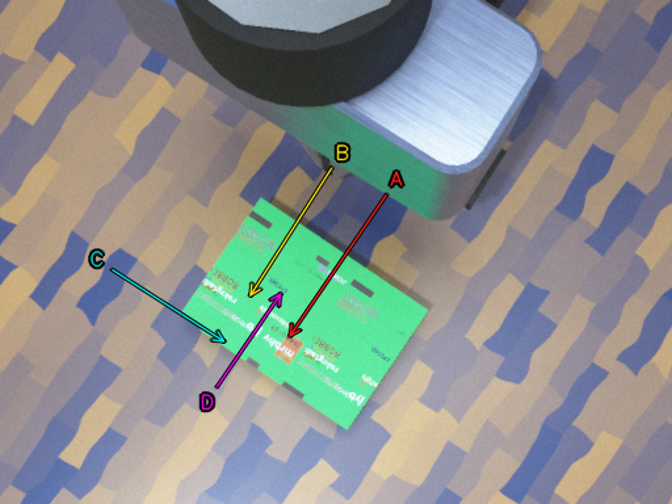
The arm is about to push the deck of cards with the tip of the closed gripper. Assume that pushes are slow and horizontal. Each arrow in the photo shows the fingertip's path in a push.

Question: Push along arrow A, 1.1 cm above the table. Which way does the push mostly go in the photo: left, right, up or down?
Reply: down

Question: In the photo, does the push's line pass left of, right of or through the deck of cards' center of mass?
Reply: Through it

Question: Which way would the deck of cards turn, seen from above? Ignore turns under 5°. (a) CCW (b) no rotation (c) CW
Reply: b
